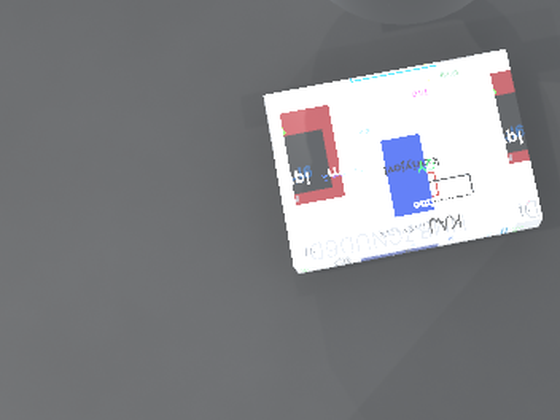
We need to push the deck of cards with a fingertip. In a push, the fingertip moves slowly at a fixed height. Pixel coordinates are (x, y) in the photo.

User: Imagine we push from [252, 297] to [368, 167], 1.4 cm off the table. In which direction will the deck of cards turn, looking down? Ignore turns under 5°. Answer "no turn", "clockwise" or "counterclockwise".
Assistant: no turn
